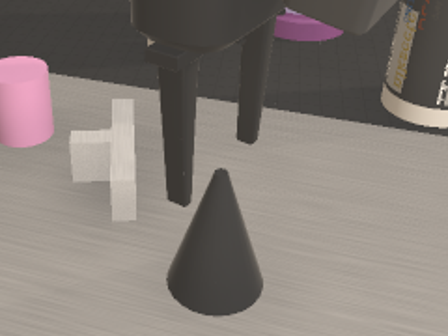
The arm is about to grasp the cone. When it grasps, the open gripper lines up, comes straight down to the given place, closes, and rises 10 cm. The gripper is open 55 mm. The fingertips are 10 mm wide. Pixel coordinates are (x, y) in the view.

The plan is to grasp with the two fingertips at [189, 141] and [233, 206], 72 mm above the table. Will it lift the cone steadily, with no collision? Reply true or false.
false
